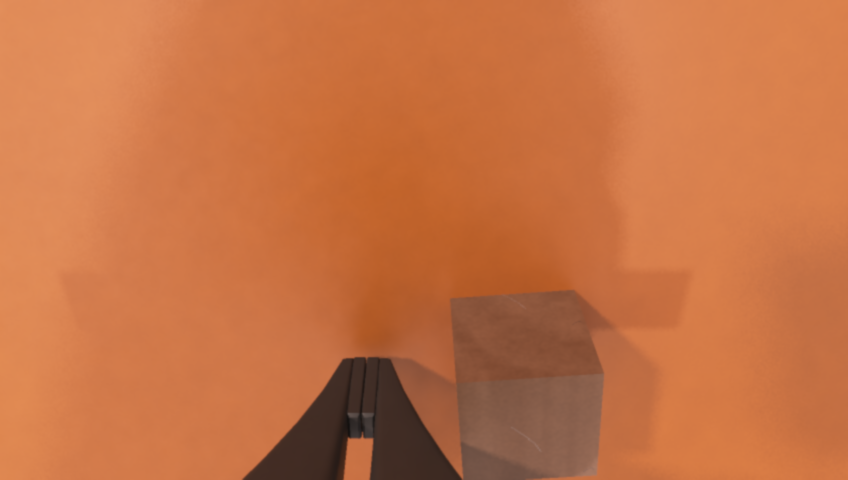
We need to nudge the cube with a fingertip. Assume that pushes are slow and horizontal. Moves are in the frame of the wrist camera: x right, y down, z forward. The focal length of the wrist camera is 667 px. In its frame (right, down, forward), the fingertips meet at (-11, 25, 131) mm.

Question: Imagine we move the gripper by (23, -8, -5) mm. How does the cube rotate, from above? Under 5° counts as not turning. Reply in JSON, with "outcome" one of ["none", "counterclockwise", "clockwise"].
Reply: {"outcome": "clockwise"}

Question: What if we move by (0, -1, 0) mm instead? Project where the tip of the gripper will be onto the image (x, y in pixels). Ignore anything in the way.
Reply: (367, 362)

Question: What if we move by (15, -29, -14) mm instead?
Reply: (448, 217)

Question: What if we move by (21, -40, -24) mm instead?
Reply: (486, 149)
